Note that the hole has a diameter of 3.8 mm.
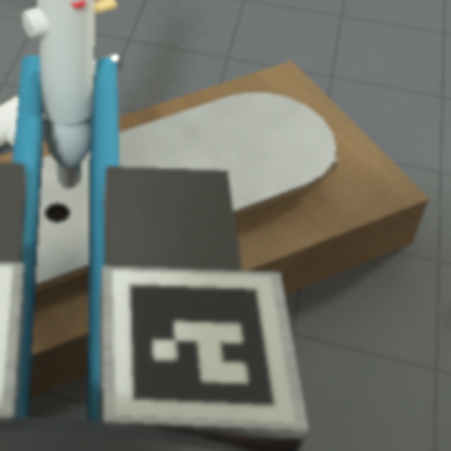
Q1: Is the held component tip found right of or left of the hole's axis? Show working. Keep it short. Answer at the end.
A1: Leading end at x=69, y=182, hole at x=57, y=212
Gap along the axis ≈ 11.9 mm
Pushed straight in, it lands at x=70, y=236
Its miss has a component of 12.5 px right
Scale that way ≈ 6.55 px/mm
Offset = 12.5 / 6.55 = 1.9 mm
So: right
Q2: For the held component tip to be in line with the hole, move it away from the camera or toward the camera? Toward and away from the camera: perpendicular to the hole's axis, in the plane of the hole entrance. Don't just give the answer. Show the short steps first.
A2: Leading end at x=69, y=182, hole at x=57, y=212
Gap along the axis ≈ 11.9 mm
Pushed straight in, it lands at x=70, y=236
Its miss has a component of 23.9 px toward the camera
Scale that way ≈ 5.07 px/mm
Offset = 23.9 / 5.07 = 4.7 mm
So: away
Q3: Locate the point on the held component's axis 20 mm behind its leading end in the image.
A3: x=67, y=74
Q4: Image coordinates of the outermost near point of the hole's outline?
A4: x=57, y=222
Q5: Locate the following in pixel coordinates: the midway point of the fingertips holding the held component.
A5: x=67, y=108
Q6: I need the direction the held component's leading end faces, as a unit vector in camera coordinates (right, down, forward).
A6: [0.04, 0.76, 0.65]
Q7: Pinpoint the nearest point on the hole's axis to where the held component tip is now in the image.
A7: x=55, y=159
